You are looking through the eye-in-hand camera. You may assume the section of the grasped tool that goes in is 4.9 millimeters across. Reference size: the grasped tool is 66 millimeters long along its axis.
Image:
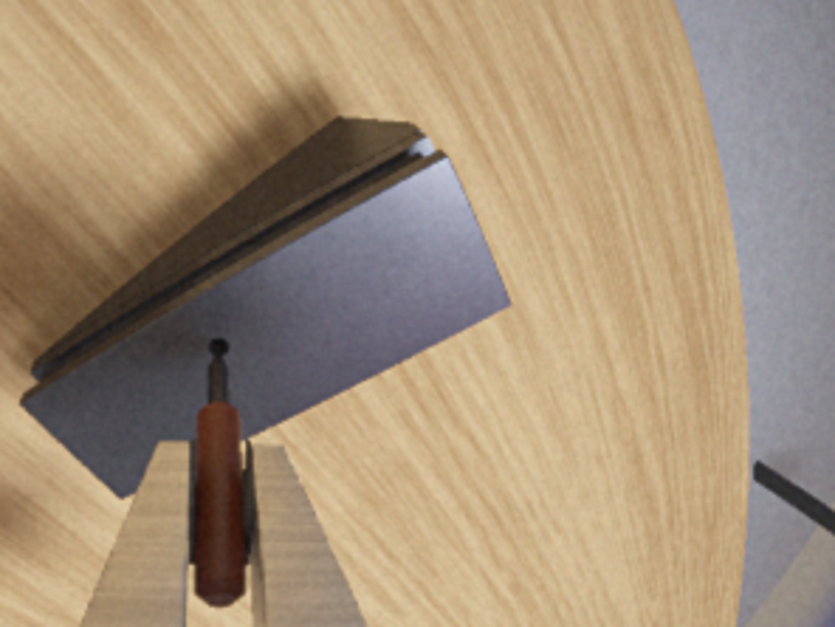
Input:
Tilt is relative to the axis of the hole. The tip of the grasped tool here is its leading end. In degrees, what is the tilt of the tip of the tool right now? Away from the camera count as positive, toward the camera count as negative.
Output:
-6°
